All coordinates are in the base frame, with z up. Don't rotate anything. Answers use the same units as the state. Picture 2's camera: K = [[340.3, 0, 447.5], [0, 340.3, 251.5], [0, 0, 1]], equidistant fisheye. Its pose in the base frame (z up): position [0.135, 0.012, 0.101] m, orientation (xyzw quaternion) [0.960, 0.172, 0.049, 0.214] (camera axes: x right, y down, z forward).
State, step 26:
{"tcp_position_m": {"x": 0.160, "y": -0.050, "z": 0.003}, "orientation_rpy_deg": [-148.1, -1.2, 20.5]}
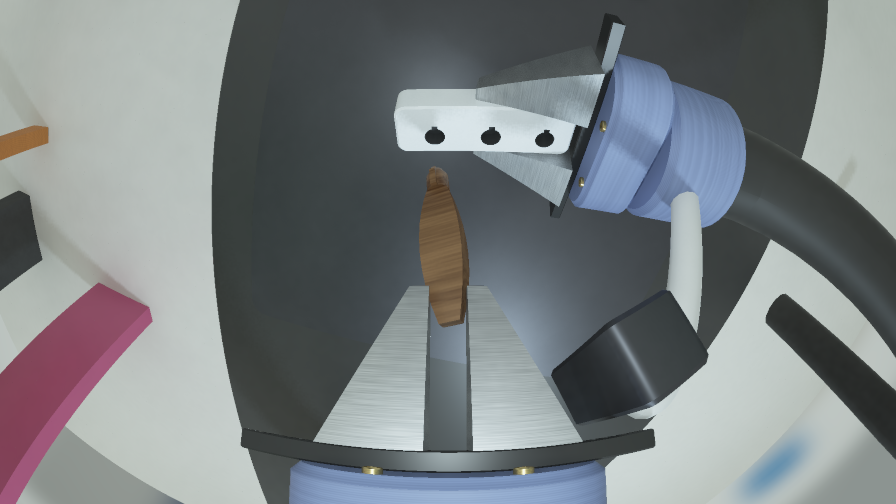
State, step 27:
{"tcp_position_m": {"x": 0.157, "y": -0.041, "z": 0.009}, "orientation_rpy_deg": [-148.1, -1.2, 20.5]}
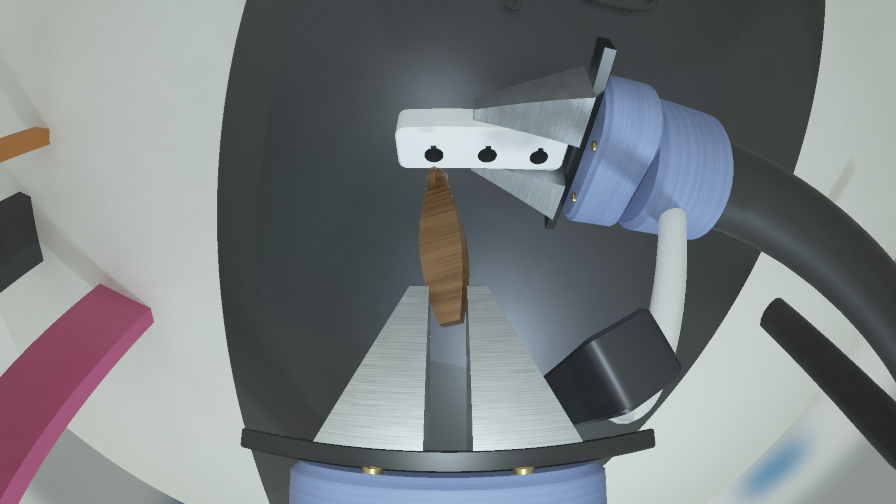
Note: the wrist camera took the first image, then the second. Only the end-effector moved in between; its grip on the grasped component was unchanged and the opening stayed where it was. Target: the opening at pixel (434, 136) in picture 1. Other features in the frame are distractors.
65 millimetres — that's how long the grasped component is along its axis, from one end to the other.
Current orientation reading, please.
[-148.1, -1.2, 20.5]
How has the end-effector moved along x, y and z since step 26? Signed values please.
{"x": -0.003, "y": 0.009, "z": 0.006}
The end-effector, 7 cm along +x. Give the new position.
{"x": 0.227, "y": -0.041, "z": 0.009}
